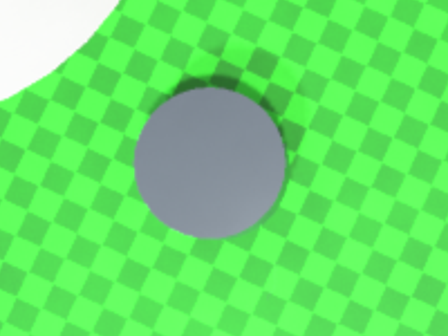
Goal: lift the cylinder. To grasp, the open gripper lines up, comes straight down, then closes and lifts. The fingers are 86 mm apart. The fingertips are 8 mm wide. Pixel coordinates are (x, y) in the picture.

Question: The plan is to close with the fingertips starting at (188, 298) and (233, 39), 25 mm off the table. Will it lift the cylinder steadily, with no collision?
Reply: Yes
